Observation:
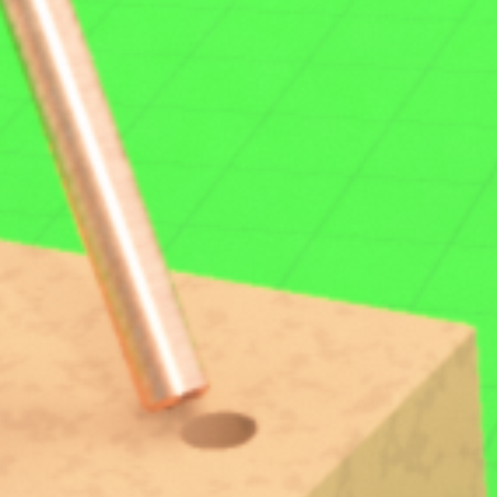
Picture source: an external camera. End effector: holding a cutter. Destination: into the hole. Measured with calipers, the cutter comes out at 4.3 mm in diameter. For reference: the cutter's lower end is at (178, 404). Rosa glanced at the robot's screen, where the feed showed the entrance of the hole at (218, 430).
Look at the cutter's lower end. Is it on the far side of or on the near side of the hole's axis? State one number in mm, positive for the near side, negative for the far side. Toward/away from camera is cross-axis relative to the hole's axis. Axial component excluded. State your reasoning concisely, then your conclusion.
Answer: Bottom at (178, 404), hole at (218, 430)
Gap along the axis ≈ 1.1 mm
Pushed straight in, it lands at (180, 420)
Its miss has a component of 13.9 px to the far side
Scale that way ≈ 8.19 px/mm
Offset = 13.9 / 8.19 = 1.7 mm
=> -1.7
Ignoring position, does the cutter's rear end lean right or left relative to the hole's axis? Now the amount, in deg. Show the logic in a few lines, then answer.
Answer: Bottom at (178, 404)
20 mm back along its center line: (65, 87)
If it were straight, that would be at (147, 93)
The difference has a component of 84.5 px left
At about 17.2 px/mm, that's 84.5 / 17.2 = 4.9 mm
Its rear end leans asin(4.9 / 20) = 14° that way, so its bottom points right
=> 14° left
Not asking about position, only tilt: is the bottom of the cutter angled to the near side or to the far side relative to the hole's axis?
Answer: near side
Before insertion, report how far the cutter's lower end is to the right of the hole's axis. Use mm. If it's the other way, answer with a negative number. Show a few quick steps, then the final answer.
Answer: Bottom at (178, 404), hole at (218, 430)
Gap along the axis ≈ 1.1 mm
Pushed straight in, it lands at (180, 420)
Its miss has a component of 37.3 px left
Scale that way ≈ 17.05 px/mm
Offset = 37.3 / 17.05 = 2.2 mm
=> -2.2
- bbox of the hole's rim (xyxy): [180, 411, 257, 450]
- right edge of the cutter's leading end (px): (205, 394)
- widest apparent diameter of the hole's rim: 78 px
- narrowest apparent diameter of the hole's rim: 38 px
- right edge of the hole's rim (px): (258, 427)
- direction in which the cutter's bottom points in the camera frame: [0.33, 0.93, -0.15]
